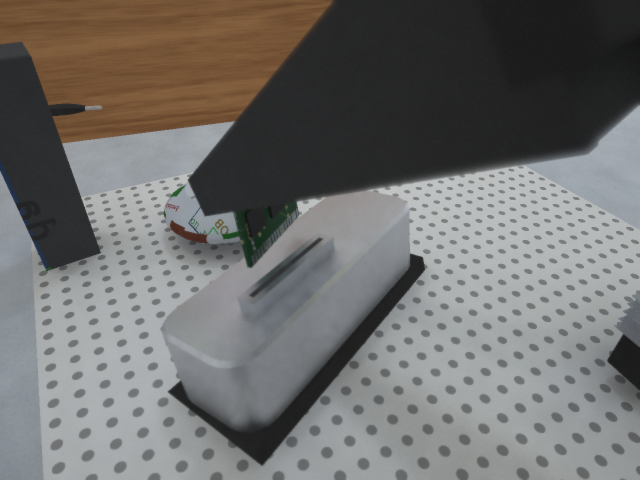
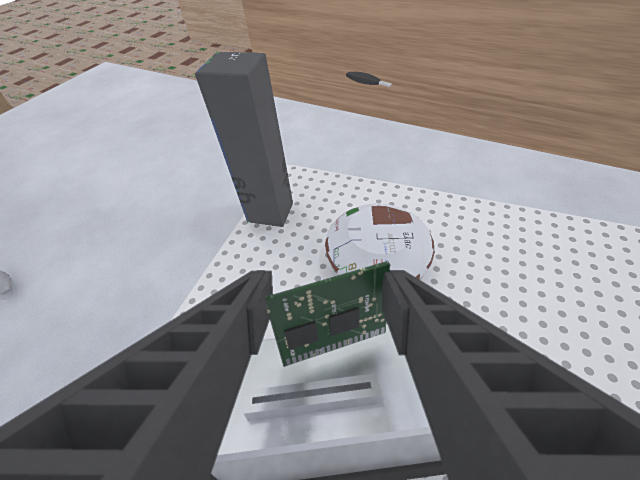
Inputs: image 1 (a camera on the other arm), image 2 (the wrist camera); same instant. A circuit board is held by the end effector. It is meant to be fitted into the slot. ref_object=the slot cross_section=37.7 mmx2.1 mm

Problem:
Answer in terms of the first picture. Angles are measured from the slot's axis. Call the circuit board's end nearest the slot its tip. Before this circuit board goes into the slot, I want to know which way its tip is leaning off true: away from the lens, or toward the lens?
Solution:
Toward the lens
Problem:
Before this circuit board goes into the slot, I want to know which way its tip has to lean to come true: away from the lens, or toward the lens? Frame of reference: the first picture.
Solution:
Away from the lens
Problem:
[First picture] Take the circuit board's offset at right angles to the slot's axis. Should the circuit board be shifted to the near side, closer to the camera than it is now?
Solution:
Yes
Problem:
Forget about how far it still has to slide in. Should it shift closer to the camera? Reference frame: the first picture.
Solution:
Yes
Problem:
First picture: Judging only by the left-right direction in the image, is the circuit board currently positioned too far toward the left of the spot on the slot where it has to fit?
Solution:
Yes
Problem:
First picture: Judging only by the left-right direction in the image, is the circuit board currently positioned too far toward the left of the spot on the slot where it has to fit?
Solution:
Yes
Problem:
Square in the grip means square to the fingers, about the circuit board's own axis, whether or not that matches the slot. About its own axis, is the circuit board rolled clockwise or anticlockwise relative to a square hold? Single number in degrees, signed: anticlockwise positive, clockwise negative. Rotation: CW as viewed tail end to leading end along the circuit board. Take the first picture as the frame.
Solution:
19
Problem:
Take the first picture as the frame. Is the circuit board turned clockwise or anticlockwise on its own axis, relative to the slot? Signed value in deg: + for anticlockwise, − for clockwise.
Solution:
13
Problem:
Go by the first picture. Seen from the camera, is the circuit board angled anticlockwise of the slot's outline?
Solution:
Yes
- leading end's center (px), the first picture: (275, 239)
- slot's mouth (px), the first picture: (288, 265)
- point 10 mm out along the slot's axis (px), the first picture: (284, 240)
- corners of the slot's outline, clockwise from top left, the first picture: (248, 295), (319, 237), (323, 238), (253, 297)
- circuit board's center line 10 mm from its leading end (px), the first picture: (270, 216)
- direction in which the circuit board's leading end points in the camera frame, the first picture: [0.14, 0.85, 0.51]
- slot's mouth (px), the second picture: (311, 392)
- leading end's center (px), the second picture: (335, 347)
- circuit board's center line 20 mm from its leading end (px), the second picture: (331, 311)
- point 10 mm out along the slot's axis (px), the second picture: (308, 377)
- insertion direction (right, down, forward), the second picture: [0.09, 0.75, 0.66]
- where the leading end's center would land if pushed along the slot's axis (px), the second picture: (335, 349)
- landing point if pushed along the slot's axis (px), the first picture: (276, 241)
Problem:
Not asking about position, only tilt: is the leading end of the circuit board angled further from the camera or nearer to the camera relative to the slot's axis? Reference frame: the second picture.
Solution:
nearer
